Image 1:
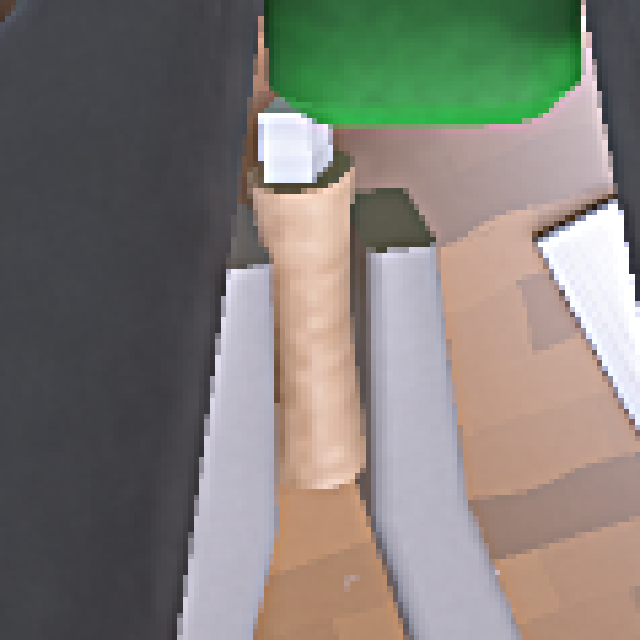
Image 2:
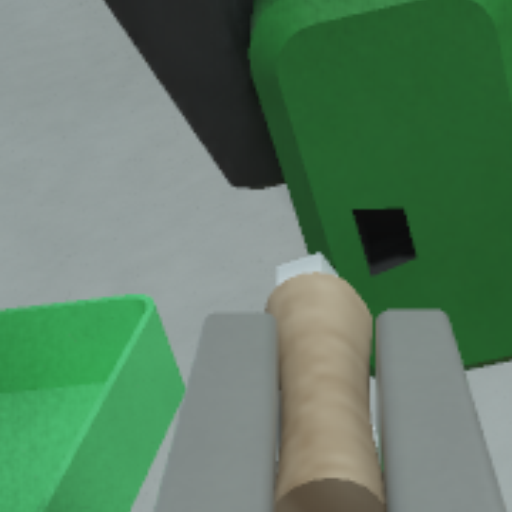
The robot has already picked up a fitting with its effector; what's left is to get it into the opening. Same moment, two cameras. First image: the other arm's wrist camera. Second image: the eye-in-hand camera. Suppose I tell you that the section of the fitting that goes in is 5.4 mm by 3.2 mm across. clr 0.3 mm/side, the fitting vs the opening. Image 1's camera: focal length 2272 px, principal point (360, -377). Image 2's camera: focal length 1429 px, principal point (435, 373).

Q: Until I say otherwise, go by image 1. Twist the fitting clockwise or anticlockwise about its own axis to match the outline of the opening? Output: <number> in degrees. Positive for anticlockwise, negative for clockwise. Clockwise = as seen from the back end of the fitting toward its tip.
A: -18
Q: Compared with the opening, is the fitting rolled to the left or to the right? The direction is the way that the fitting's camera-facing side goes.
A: left
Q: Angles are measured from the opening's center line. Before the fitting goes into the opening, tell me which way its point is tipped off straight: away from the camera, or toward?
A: Toward
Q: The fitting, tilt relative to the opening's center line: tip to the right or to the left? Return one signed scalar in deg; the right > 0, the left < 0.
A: -2
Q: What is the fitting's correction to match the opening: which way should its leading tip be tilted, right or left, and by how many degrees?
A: Right, 2 degrees
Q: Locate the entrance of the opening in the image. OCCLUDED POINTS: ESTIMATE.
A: (372, 37)
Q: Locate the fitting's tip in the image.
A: (296, 100)
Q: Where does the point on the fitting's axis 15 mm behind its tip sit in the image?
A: (309, 310)
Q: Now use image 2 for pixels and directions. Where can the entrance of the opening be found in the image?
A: (386, 238)
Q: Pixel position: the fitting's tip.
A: (316, 280)
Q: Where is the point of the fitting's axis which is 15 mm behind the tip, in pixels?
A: (325, 410)
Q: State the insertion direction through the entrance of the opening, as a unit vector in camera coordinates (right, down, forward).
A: [-0.07, -0.59, 0.81]
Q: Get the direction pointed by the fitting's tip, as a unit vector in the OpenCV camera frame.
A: [-0.11, -0.61, 0.79]
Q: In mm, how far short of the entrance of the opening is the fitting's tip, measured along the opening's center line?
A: 4 mm
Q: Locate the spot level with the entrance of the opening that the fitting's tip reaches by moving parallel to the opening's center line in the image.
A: (316, 250)
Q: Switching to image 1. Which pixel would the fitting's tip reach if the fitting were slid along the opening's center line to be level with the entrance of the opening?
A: (294, 39)
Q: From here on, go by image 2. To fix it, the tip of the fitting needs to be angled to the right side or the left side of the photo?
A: It needs to be angled to the right side.
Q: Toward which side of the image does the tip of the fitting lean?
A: Left
